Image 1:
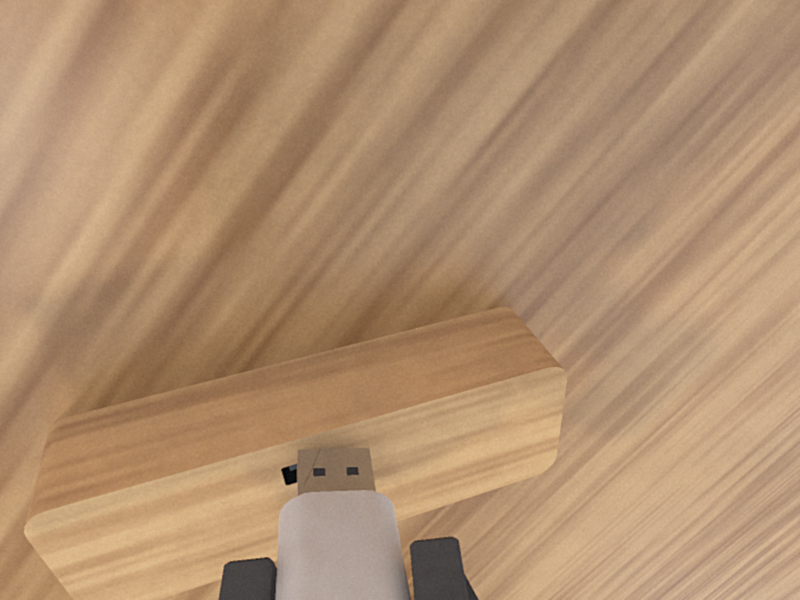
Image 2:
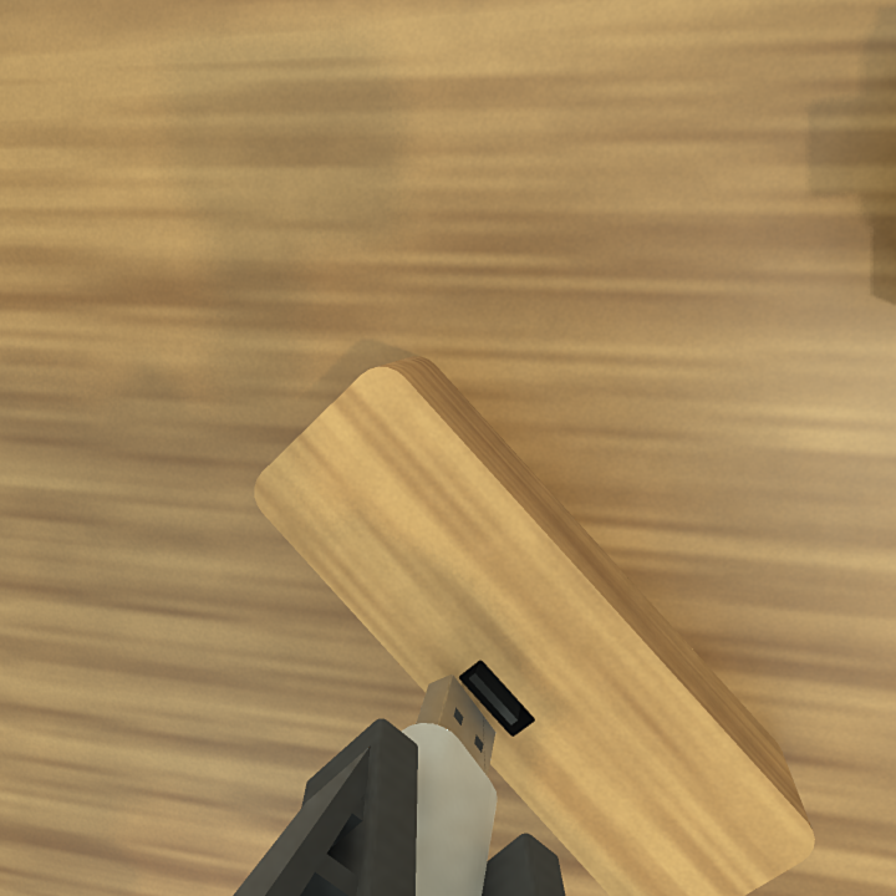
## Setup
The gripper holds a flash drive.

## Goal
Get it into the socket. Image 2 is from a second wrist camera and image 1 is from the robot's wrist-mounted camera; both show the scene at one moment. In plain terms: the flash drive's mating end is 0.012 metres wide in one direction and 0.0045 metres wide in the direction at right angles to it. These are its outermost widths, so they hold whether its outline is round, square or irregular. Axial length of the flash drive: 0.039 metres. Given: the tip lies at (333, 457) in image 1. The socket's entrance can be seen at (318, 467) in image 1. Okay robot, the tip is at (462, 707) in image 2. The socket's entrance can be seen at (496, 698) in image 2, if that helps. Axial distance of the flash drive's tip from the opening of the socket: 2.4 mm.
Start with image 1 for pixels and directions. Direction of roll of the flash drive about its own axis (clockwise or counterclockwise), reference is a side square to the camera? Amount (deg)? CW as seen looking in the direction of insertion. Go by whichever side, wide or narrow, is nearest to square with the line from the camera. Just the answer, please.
Clockwise, 6°

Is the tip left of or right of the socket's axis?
Right

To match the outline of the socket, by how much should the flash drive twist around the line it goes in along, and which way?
Anticlockwise, 11°.

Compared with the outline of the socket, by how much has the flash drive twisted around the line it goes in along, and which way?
Clockwise, 11°.

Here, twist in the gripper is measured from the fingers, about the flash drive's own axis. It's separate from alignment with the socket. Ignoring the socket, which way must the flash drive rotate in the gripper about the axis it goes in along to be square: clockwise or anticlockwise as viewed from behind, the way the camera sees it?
anticlockwise

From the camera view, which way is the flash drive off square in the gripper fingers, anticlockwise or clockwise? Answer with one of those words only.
clockwise

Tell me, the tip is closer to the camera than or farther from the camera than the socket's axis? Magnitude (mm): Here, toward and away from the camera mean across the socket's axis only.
Closer, 3.8 mm

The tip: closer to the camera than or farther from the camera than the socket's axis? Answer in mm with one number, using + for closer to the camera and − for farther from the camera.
3.8

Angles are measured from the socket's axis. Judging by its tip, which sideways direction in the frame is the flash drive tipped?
Right

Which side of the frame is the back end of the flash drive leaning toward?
Left

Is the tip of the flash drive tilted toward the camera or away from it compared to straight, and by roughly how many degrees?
Away from the camera, 8°
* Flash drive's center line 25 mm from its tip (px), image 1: (342, 588)
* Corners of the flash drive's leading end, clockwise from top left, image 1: (297, 448), (369, 446), (367, 467), (297, 469)
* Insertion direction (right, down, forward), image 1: [-0.31, -0.53, 0.79]
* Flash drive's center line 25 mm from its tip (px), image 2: (426, 851)
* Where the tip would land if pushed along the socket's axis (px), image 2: (465, 699)
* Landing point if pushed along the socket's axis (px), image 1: (330, 447)

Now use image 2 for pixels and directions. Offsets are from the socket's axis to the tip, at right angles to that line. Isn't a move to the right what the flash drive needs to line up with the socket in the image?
Yes

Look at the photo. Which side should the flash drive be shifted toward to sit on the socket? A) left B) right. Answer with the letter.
B
